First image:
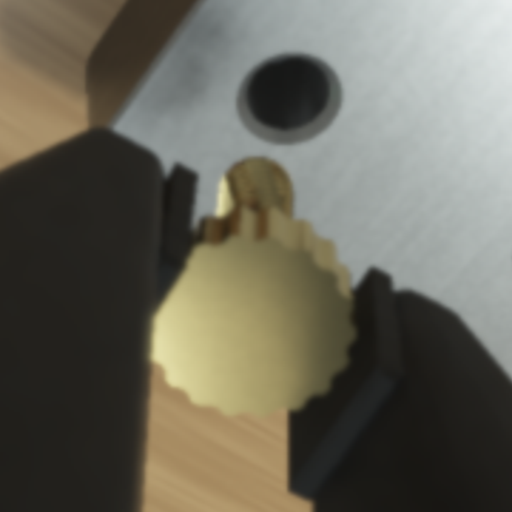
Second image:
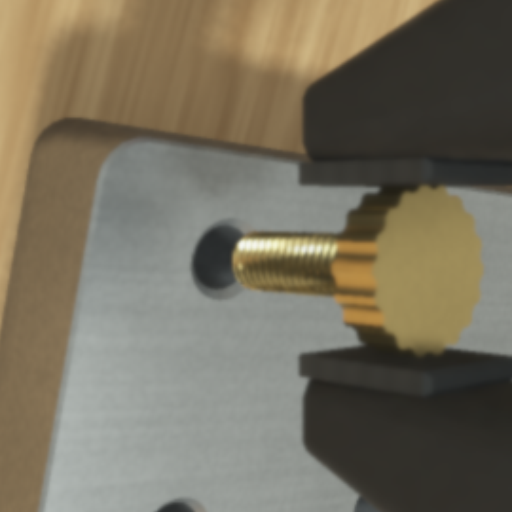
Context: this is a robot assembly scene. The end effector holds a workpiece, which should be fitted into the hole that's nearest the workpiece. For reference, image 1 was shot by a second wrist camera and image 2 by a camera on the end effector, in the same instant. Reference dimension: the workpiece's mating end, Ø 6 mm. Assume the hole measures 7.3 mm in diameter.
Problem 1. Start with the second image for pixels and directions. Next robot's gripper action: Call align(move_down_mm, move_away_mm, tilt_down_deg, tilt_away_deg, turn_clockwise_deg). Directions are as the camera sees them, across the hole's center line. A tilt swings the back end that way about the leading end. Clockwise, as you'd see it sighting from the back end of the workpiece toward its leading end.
align(1.0, 4.3, 12, 0, 0)
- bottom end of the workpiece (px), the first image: (257, 188)
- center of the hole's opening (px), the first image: (289, 99)
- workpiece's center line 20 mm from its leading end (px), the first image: (251, 310)
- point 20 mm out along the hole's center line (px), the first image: (323, 238)
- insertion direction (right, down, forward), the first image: [-0.08, -0.62, 0.78]
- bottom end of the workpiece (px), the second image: (254, 260)
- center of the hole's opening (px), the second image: (226, 259)
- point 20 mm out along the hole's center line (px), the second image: (345, 308)
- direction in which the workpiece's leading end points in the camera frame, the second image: [-0.71, 0.00, 0.71]
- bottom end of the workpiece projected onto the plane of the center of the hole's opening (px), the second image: (200, 238)
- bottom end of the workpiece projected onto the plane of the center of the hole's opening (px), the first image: (244, 123)
